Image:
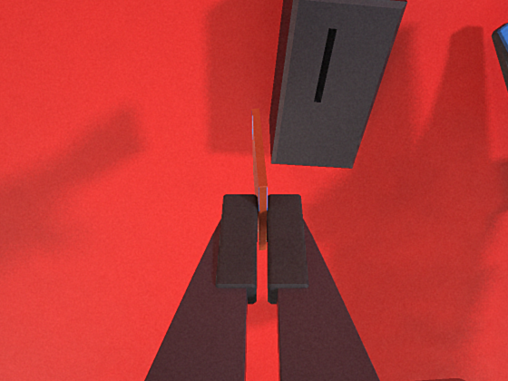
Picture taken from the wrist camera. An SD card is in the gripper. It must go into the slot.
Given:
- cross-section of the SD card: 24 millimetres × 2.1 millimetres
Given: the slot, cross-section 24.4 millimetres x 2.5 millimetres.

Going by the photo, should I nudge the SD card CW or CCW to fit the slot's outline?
Nudge it 5° CW.

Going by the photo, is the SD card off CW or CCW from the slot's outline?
It's off 5° CCW.

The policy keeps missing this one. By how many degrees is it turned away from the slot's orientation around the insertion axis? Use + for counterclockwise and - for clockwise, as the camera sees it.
5°

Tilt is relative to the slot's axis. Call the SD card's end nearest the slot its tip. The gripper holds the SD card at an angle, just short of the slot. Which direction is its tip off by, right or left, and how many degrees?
Left, 3 degrees

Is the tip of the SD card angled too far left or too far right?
Too far left

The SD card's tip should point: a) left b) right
b

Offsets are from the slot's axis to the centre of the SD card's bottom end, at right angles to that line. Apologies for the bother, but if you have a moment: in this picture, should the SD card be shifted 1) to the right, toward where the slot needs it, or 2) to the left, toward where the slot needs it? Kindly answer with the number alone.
1

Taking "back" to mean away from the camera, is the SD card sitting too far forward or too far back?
too far back
